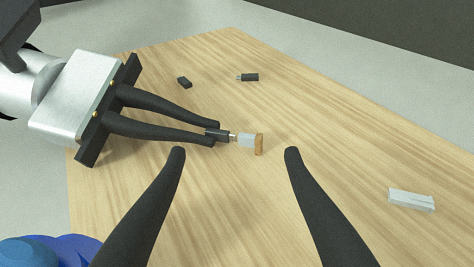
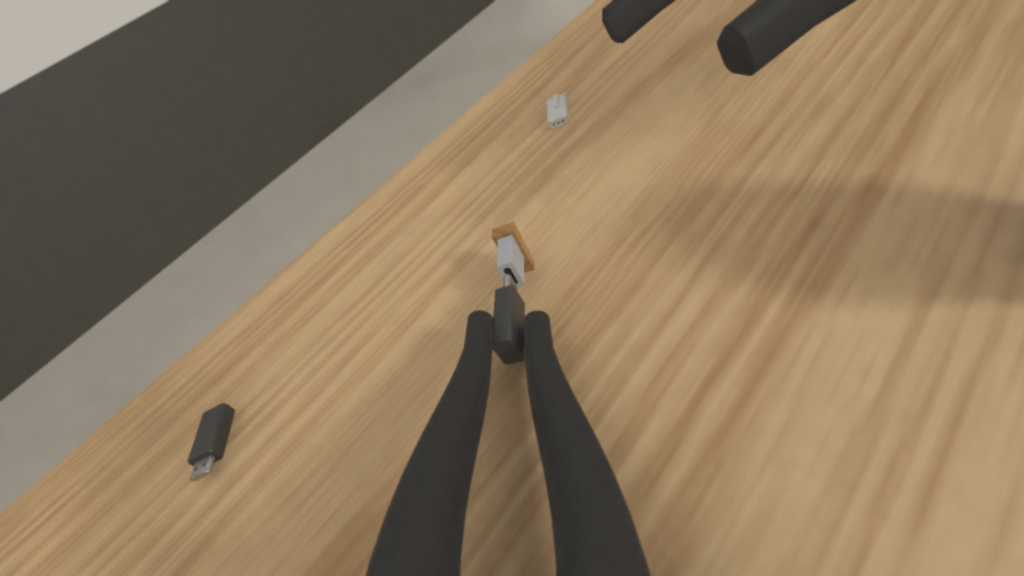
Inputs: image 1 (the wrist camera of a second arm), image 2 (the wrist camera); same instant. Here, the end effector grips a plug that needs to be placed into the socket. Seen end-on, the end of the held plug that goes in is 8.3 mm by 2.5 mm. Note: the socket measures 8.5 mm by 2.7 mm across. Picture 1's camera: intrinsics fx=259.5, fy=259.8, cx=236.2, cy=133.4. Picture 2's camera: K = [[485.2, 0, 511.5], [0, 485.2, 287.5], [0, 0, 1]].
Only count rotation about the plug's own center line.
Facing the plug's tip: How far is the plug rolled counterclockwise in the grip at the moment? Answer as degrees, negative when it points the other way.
-25

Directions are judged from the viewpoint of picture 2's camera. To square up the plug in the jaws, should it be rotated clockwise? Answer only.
Yes

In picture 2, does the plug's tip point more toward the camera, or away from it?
Away

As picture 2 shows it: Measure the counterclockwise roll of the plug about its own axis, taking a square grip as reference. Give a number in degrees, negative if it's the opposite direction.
25

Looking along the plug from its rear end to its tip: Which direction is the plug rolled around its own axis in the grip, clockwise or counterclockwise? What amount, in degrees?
Counterclockwise, 25°
